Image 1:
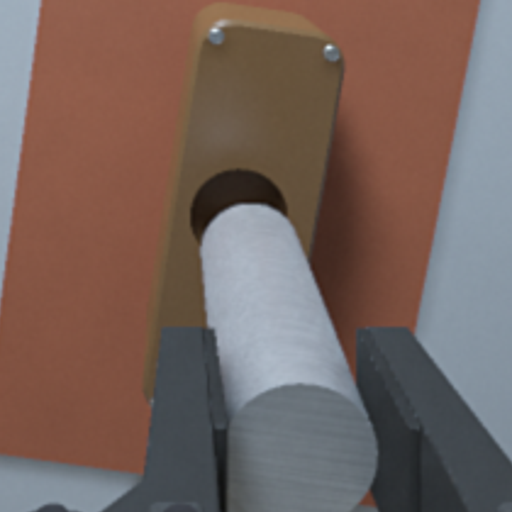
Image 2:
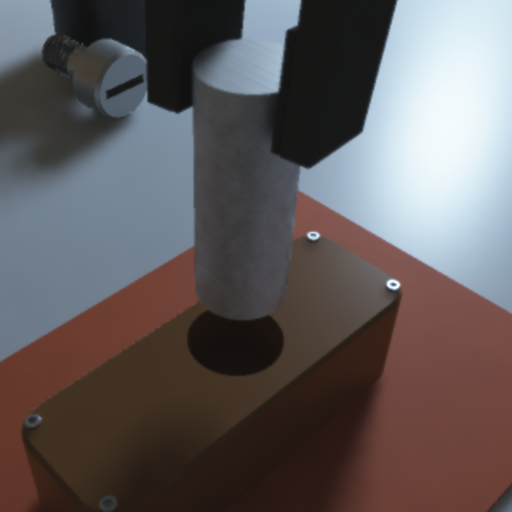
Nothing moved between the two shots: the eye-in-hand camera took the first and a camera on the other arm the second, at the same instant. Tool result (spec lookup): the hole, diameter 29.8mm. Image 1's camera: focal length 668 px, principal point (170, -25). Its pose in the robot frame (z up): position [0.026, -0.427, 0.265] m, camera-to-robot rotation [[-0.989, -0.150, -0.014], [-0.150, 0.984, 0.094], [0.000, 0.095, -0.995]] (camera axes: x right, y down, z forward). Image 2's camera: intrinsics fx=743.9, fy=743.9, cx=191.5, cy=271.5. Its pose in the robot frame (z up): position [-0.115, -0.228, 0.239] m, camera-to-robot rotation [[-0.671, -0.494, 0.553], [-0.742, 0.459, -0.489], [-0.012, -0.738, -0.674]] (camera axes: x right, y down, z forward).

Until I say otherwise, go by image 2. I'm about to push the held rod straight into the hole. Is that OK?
Yes. It's lined up and straight, so push it straight in.
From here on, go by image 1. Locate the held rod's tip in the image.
(250, 251)
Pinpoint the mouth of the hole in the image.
(238, 216)
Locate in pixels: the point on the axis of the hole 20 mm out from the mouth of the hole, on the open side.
(246, 249)
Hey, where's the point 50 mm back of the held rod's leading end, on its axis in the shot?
(280, 380)
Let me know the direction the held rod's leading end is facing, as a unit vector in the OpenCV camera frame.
[0.00, -0.09, 1.00]
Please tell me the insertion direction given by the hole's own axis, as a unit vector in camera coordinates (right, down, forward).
[0.00, -0.09, 1.00]
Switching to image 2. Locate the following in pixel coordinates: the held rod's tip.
(240, 286)
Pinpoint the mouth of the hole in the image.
(235, 338)
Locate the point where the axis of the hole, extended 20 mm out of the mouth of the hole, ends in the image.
(237, 291)
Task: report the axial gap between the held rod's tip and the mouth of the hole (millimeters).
22.0 mm
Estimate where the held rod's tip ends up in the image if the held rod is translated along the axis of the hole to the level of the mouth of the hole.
(238, 338)
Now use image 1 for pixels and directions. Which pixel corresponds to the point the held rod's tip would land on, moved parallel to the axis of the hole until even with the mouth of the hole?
(241, 214)
